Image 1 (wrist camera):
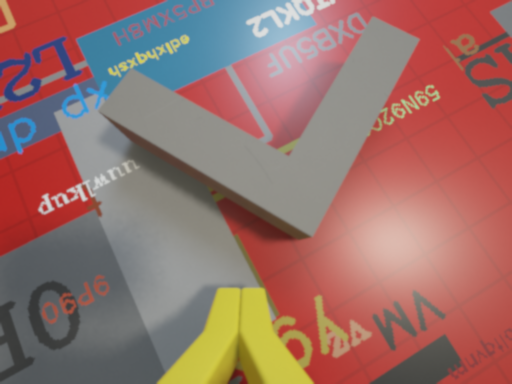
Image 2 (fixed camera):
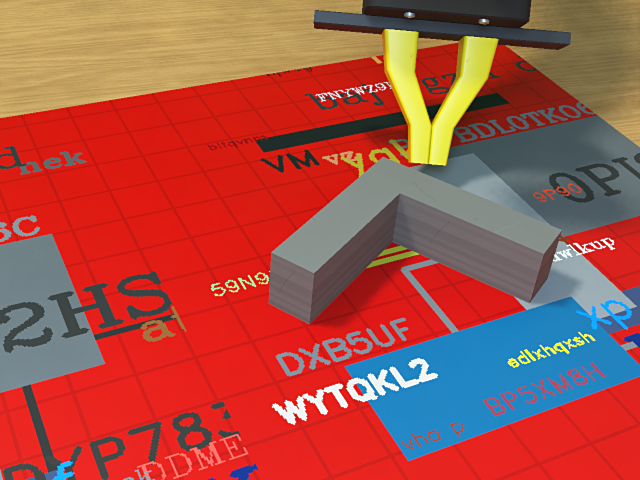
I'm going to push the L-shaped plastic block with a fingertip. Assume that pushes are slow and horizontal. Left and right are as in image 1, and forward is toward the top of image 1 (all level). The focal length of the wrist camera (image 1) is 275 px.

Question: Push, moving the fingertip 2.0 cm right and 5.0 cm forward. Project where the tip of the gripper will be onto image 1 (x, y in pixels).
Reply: (293, 172)

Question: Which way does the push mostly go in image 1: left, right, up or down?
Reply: up

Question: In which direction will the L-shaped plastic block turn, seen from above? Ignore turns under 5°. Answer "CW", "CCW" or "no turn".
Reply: CCW

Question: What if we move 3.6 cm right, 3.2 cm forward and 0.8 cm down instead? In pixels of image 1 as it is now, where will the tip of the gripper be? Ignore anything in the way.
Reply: (327, 219)
